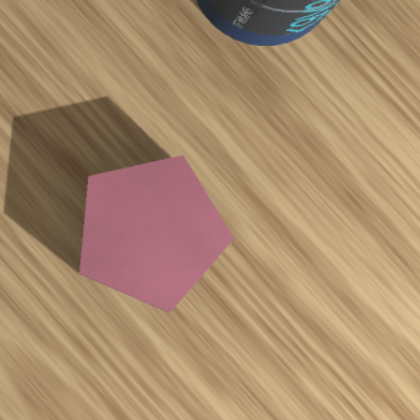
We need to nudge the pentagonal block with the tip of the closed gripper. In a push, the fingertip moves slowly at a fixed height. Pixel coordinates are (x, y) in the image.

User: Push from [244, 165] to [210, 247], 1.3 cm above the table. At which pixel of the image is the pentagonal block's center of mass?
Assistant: [148, 232]

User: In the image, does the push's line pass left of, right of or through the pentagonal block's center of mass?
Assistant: Right of it

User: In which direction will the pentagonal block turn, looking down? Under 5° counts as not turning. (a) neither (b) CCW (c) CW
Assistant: c
